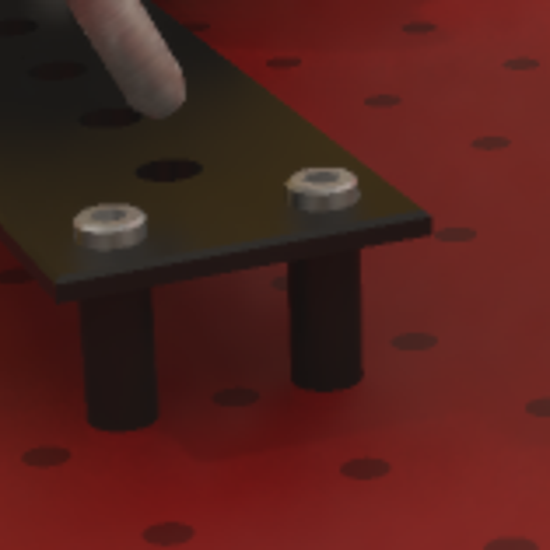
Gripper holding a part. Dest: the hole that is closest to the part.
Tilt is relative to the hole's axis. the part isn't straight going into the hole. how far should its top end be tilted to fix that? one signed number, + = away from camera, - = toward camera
+6.4°

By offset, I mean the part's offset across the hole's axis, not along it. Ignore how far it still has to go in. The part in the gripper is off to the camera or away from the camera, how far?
To the camera, 1.2 mm.

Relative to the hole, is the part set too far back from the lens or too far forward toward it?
Too far forward toward the lens, 1.2 mm.

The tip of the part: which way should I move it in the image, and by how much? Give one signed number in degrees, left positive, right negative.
27.0°

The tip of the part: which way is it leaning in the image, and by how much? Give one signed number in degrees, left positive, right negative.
-27.0°

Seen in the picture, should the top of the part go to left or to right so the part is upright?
right
